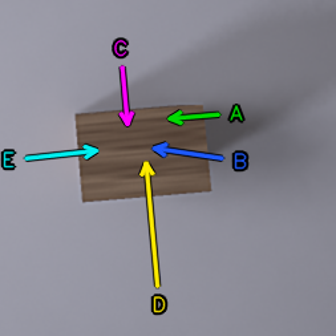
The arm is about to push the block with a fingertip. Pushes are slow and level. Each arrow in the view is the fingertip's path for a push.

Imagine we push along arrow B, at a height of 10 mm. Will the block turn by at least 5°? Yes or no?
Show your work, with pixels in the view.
The push goes from [221, 158] to [154, 148].
In the view, it goes mostly left.
The center of mass is at [134, 147]. Projected to the push's height, it's at [130, 144].
The push's line passes through the center of mass.
Pushing left, through the center of mass, slides it with almost no turn.
Answer: No
